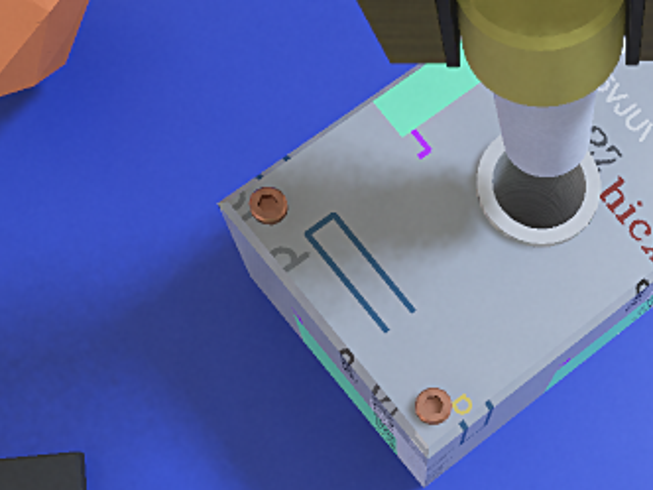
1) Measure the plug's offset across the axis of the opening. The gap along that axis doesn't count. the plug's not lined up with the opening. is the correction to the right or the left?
to the right

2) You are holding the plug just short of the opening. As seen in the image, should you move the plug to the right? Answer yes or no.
Yes

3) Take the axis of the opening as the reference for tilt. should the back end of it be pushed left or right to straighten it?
right

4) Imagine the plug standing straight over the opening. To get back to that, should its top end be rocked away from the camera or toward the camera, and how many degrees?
Toward the camera, 4 degrees.
